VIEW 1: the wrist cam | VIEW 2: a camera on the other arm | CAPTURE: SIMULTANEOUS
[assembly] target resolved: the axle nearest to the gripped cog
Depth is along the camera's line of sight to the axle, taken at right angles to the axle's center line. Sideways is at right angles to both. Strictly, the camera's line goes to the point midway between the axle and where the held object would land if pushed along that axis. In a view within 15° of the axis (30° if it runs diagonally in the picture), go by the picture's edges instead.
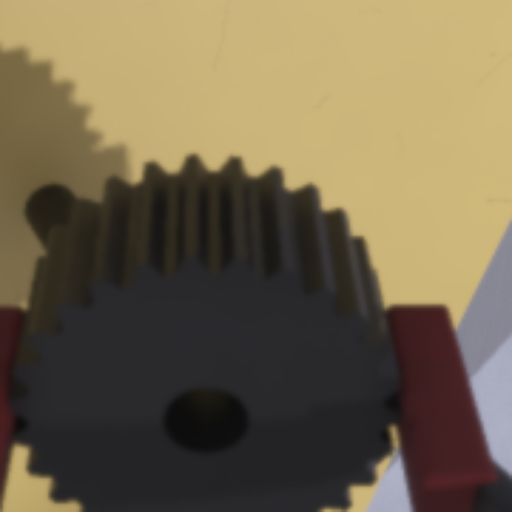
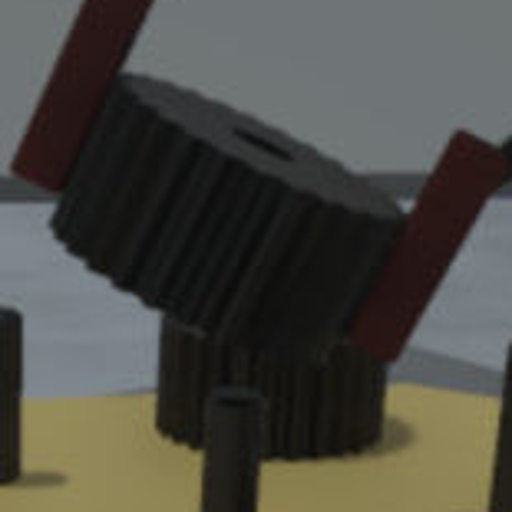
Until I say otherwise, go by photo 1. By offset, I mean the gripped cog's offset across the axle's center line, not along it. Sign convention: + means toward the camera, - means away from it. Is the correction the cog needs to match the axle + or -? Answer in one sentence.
The correction is -.
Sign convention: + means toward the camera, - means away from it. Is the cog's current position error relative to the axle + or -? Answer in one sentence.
The error is +.
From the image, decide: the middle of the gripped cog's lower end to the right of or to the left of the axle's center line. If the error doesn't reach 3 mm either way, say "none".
right
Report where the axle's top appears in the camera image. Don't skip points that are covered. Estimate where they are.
[115, 305]
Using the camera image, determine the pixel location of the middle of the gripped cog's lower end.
[205, 308]
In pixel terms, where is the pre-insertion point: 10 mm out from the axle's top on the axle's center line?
[140, 342]
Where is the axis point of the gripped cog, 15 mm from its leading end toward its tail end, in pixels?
[206, 380]
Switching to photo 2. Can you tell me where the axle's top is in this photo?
[236, 392]
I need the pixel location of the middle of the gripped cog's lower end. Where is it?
[190, 288]
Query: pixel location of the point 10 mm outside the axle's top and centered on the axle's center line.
[240, 327]
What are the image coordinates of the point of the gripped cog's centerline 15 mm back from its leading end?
[238, 193]
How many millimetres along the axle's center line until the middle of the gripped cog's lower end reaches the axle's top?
17.1 mm
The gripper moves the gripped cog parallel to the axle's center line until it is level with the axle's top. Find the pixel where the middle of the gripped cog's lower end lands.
[184, 403]
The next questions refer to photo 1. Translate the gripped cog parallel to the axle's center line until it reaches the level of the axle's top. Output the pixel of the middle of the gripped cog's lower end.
[157, 245]
